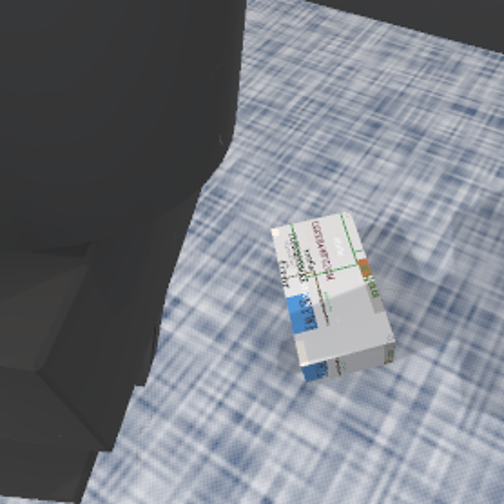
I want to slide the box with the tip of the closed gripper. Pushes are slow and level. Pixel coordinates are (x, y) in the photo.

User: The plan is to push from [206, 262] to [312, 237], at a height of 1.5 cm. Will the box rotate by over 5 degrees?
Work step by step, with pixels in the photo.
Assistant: In the photo, it goes mostly right.
The center of mass is at [329, 292].
The push's line passes above the center of mass.
Pushing right, above the center of mass, turns it clockwise.
Answer: Yes
